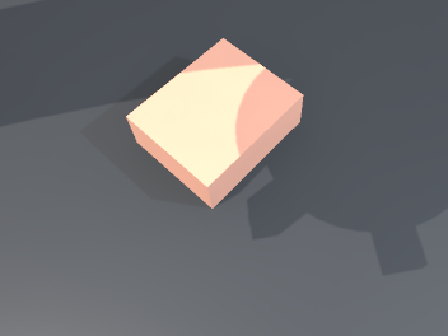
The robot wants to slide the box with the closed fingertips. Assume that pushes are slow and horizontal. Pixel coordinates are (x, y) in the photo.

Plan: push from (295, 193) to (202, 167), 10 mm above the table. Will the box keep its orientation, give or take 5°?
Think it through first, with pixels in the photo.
In the photo, it goes mostly left.
The center of mass is at (218, 119).
The push's line passes below the center of mass.
Pushing left, below the center of mass, turns it clockwise.
Answer: No.
